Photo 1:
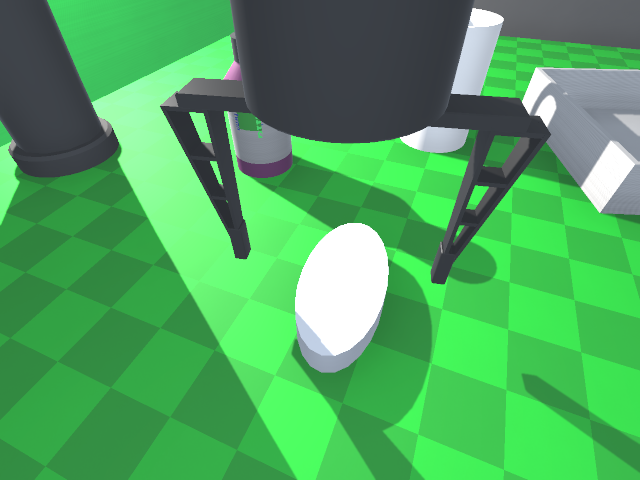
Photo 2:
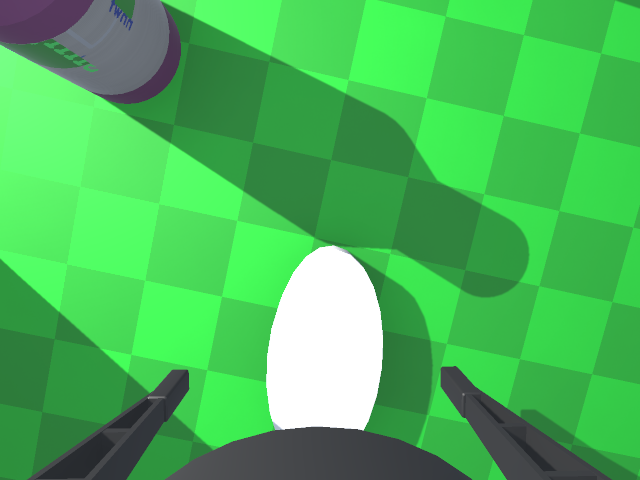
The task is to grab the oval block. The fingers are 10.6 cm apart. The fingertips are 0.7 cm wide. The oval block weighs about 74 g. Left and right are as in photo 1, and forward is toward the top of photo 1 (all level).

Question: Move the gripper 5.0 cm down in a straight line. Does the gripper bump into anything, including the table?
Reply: Yes
